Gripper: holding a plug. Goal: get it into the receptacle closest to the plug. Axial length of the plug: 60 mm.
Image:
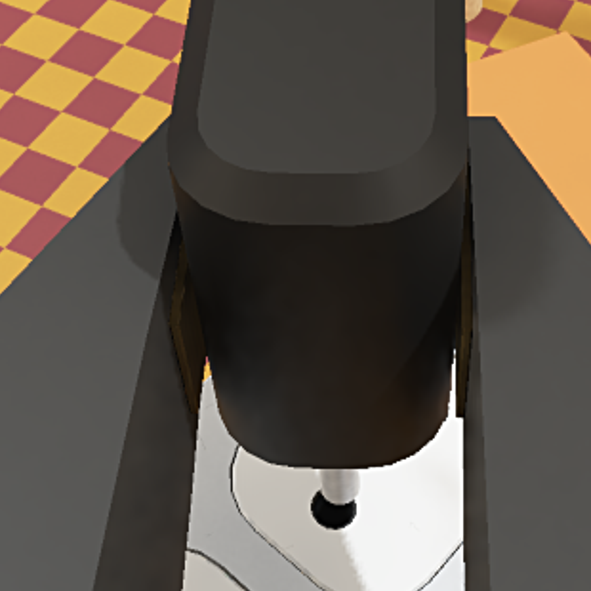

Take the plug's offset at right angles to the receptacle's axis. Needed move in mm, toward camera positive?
-4 mm
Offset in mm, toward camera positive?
4 mm
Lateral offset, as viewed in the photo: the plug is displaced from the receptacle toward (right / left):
Left
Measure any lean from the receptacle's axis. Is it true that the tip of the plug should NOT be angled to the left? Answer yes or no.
no
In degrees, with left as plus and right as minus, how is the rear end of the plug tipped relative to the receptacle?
+10°
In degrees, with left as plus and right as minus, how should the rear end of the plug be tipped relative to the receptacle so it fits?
-10°
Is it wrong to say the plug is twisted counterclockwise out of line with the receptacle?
No
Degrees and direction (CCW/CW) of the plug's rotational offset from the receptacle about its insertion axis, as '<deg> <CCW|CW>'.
38 CCW
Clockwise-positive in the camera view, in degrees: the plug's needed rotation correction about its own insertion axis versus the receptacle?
38°
